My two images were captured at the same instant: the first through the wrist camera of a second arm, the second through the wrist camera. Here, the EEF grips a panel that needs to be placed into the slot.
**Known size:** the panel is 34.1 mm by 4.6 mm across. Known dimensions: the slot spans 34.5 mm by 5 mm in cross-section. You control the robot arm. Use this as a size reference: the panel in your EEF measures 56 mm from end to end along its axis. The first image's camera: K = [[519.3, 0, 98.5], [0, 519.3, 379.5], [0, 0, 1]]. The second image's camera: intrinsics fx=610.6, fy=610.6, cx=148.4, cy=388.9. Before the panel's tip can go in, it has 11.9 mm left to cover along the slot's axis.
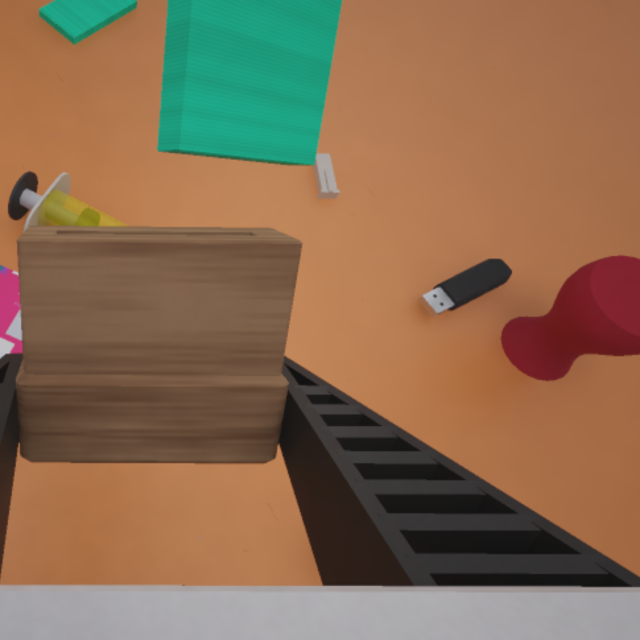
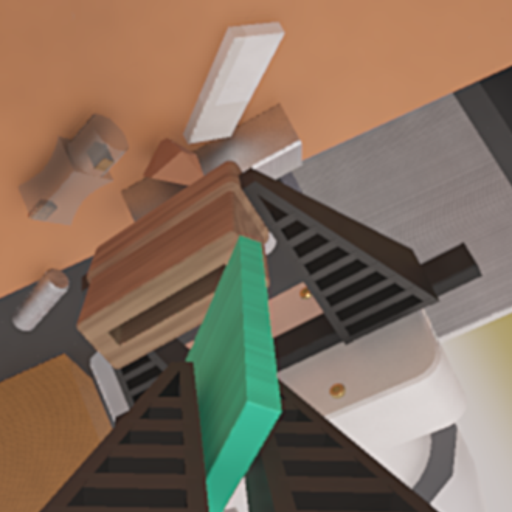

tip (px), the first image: (243, 159)
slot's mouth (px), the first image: (155, 232)
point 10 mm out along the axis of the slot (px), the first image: (158, 170)
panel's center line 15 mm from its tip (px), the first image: (256, 53)
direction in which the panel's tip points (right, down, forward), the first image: [-0.04, 0.94, 0.34]
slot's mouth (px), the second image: (168, 307)
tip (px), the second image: (218, 309)
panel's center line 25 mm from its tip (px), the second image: (217, 374)
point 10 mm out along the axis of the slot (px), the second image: (166, 330)
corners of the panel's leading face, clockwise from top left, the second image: (239, 234), (261, 242), (201, 373), (182, 367)
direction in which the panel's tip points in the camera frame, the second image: [0.10, -0.58, 0.81]
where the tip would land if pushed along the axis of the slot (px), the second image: (219, 281)
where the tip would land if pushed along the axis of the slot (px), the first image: (234, 234)
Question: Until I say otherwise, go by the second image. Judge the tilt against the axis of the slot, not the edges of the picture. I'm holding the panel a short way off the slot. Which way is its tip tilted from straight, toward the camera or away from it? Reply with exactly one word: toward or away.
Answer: away
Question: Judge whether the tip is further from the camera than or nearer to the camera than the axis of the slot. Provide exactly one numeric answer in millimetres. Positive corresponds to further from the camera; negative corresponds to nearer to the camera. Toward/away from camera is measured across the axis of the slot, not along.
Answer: -7.7
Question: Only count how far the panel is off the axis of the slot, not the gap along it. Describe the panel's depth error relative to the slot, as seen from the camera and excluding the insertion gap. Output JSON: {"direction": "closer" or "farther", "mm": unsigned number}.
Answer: {"direction": "closer", "mm": 7.7}
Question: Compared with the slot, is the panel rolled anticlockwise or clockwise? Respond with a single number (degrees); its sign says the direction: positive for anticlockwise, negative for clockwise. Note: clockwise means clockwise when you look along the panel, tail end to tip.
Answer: 36.4
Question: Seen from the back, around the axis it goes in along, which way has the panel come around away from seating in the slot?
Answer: Counterclockwise
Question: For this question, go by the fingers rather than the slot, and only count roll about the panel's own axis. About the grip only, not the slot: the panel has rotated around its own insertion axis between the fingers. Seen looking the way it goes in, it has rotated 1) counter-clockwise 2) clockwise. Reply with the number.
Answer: 2
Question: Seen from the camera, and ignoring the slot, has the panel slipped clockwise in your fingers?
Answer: Yes
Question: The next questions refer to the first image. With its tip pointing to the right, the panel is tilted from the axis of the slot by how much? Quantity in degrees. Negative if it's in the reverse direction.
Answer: -1.1
